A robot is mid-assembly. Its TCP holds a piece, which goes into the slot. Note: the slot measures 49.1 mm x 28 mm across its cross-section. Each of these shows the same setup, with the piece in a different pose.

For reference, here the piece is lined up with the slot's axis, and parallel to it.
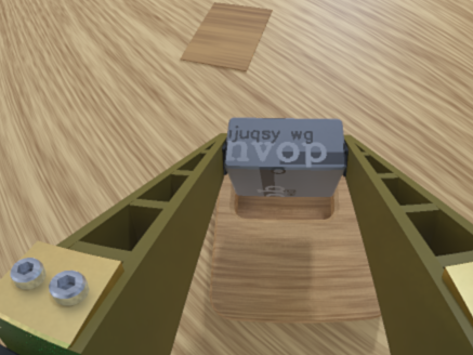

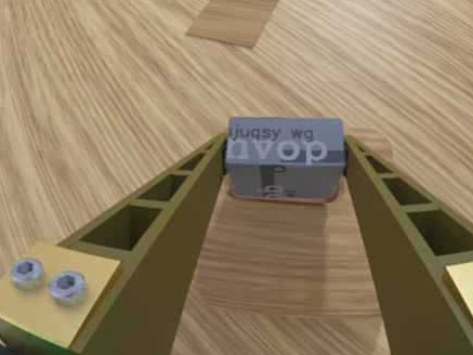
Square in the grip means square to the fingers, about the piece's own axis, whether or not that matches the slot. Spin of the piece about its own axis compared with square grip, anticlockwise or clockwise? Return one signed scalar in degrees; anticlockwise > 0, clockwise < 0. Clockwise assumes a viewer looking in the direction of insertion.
0

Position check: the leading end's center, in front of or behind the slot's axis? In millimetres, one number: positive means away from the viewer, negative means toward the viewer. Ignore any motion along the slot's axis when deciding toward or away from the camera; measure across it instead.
-4.9
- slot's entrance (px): (285, 169)

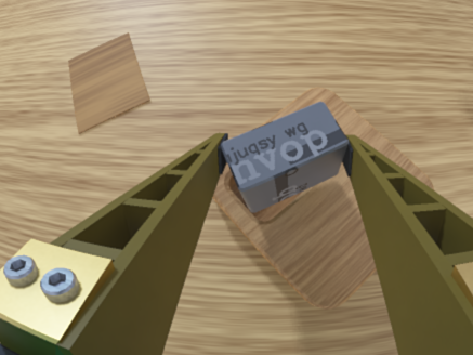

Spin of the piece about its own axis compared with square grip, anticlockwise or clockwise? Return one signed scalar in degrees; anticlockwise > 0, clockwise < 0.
26

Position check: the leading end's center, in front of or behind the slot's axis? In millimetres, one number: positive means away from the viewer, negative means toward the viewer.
-6.2
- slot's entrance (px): (282, 169)

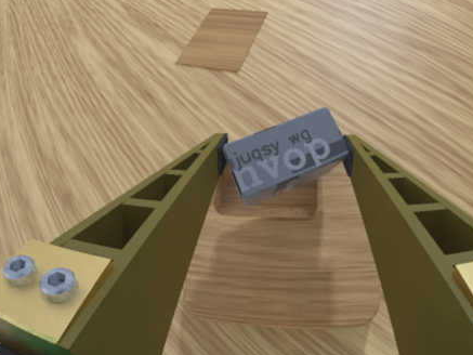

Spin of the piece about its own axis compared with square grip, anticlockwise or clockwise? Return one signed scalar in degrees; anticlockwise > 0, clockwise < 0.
25

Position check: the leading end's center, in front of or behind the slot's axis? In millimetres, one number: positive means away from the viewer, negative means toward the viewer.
1.0
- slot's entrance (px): (265, 187)
